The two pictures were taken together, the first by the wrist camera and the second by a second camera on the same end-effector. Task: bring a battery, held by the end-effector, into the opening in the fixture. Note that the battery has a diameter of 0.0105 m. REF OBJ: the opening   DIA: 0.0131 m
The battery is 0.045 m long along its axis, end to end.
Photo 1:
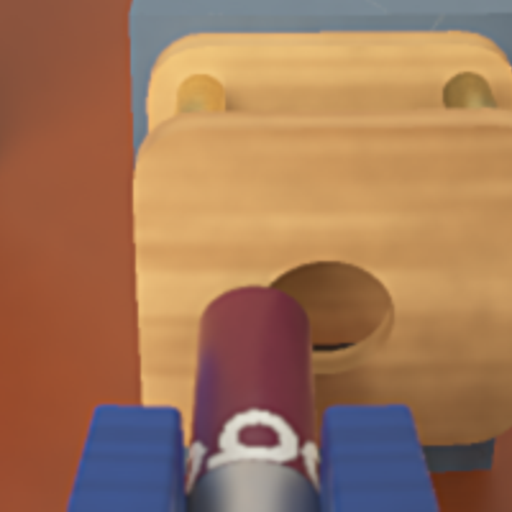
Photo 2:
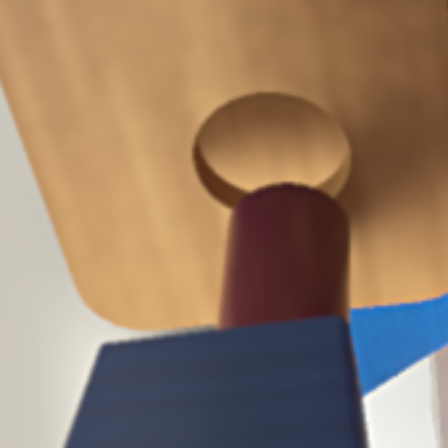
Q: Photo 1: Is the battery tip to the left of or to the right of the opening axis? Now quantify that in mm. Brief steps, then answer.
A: Tip at x=254, y=329, opening at x=325, y=319
Gap along the axis ≈ 1.2 mm
Pushed straight in, it lands at x=254, y=322
Its miss has a component of 70.8 px left
Scale that way ≈ 10.68 px/mm
Offset = 70.8 / 10.68 = 6.6 mm
Answer: 6.6 mm left

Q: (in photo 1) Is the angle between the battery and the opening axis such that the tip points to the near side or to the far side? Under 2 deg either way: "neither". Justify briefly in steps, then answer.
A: Tip at x=254, y=329
20 mm back along its center line: x=253, y=466
If it were straight, that would be at x=254, y=466
The difference has a component of 0.0 px to the near side
At about 9.11 px/mm, that's 0.0 / 9.11 = 0.0 mm
Its tail end leans asin(0.0 / 20) = 0° that way
Answer: neither
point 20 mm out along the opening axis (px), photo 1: x=336, y=453
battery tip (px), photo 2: x=289, y=228
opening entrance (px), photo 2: x=271, y=158
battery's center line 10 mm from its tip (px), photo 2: x=284, y=306
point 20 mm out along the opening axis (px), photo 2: x=259, y=317
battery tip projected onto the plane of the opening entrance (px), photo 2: x=289, y=219
